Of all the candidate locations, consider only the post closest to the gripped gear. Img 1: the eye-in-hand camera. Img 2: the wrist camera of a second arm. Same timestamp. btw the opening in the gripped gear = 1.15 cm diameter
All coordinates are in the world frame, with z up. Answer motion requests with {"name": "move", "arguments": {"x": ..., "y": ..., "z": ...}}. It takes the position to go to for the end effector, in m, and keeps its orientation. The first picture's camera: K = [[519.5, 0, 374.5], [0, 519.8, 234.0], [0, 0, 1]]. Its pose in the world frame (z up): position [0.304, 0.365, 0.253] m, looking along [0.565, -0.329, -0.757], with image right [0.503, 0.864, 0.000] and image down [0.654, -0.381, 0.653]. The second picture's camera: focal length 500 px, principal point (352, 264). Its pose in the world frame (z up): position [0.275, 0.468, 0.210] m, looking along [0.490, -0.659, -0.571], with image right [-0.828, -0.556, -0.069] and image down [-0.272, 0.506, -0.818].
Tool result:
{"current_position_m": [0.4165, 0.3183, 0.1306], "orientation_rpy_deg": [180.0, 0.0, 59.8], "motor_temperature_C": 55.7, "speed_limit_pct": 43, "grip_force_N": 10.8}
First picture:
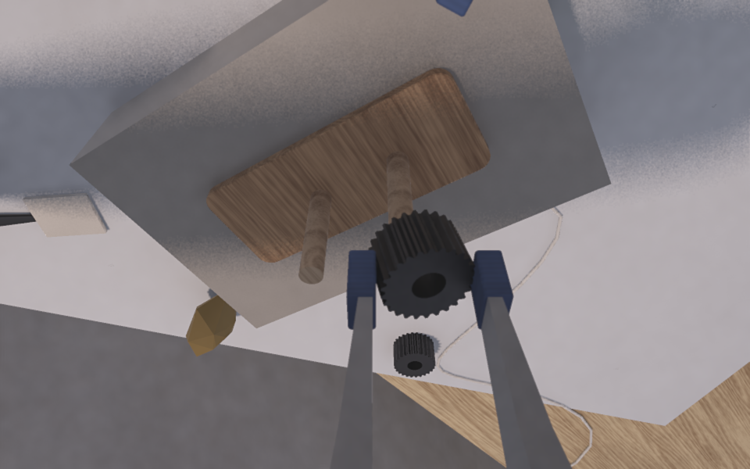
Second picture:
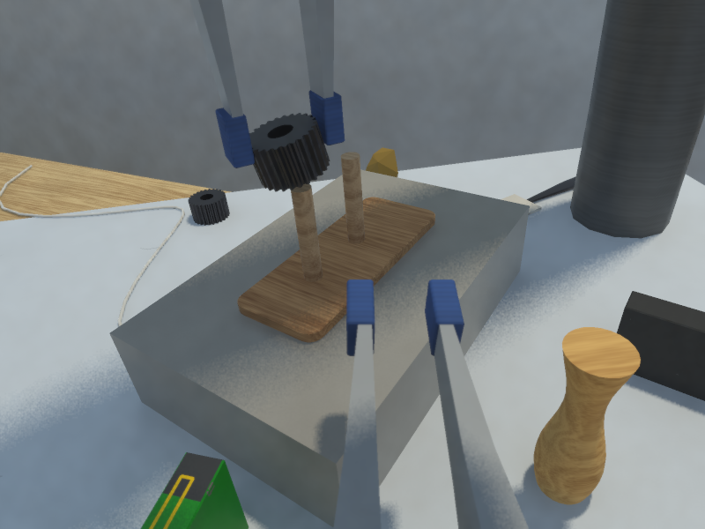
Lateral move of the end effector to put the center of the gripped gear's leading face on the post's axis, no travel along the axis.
{"name": "move", "arguments": {"x": 0.4195, "y": 0.3130, "z": 0.1306}}
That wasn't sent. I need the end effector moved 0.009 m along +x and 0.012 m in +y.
{"name": "move", "arguments": {"x": 0.4255, "y": 0.3303, "z": 0.1306}}
